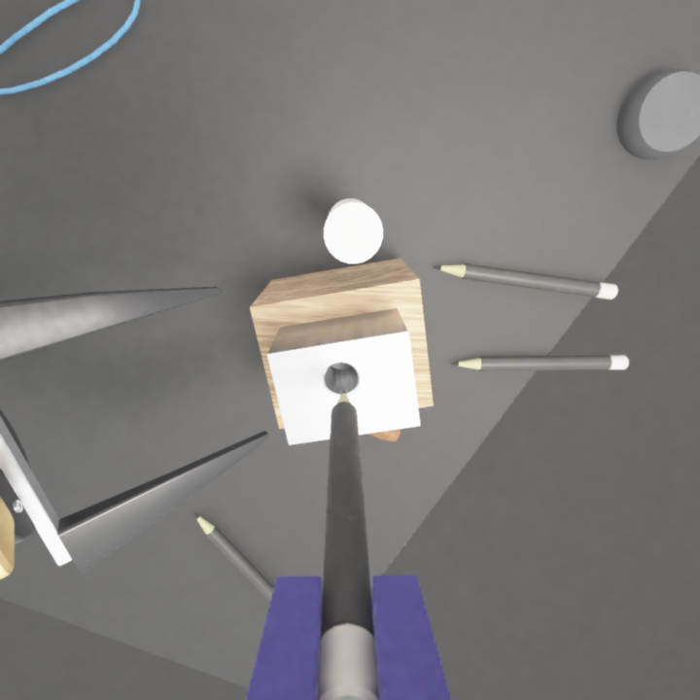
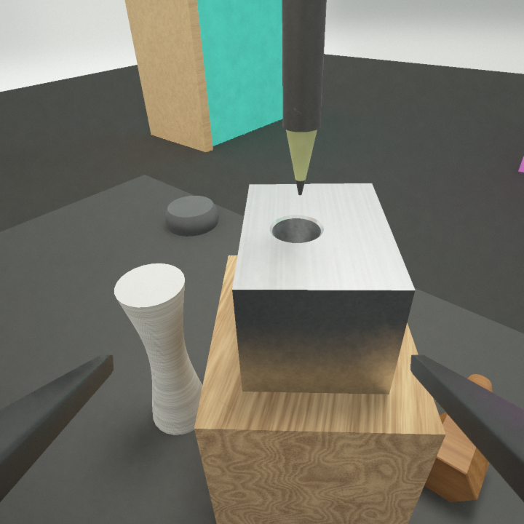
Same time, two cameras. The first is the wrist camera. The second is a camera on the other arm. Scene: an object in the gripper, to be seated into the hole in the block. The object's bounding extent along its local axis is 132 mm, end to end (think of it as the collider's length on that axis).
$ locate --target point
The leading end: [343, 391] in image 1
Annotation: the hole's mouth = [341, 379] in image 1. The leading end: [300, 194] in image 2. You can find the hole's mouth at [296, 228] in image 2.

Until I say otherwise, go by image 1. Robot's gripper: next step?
It's lined up and straight, so guide it straight in.
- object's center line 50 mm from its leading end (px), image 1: [344, 451]
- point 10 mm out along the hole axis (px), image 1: [341, 388]
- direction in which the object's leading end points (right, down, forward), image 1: [0.00, -0.34, 0.94]
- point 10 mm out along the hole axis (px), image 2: [297, 201]
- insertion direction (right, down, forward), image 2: [0.03, 0.81, 0.59]
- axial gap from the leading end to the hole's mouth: 11.9 mm
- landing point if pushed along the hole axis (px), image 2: [299, 226]
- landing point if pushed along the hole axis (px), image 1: [343, 381]
